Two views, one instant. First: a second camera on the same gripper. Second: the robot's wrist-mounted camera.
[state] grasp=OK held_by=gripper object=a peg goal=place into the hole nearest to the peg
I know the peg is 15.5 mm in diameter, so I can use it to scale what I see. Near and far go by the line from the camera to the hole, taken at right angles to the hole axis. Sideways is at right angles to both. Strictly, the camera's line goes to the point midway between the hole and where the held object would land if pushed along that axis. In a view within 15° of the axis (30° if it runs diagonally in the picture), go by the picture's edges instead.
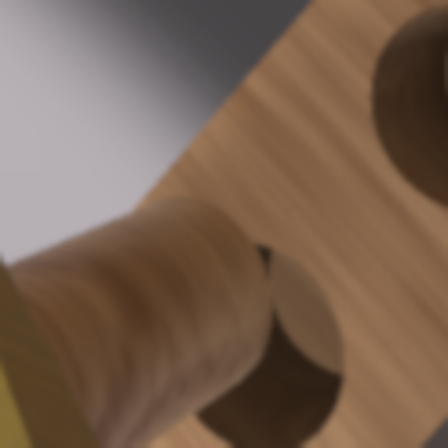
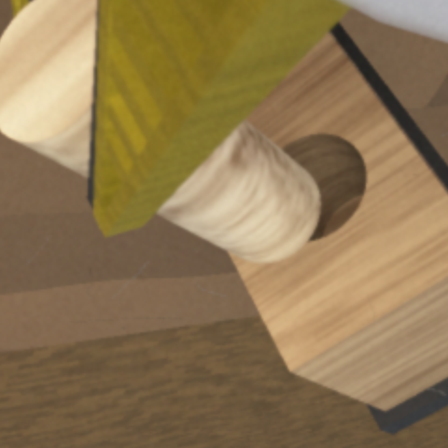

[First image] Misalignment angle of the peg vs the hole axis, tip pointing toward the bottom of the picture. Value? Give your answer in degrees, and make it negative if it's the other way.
-1

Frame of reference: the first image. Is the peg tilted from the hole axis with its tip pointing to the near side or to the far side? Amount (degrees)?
Near side, 3 degrees

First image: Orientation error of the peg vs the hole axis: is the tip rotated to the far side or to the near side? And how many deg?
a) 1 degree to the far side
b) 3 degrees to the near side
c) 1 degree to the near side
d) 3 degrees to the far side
b

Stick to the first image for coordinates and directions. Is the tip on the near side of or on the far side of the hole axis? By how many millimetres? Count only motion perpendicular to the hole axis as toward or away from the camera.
Far side, 2 mm

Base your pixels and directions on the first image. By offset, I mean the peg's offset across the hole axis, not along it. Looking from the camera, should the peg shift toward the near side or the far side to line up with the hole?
Near side
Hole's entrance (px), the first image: (252, 346)
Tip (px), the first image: (189, 292)
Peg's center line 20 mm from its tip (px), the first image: (67, 360)
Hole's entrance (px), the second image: (309, 187)
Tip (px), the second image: (268, 211)
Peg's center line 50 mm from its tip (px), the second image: (50, 65)
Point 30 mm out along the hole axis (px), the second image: (205, 96)
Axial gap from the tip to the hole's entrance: 2 mm
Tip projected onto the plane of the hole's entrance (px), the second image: (274, 215)
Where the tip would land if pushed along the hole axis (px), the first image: (198, 287)
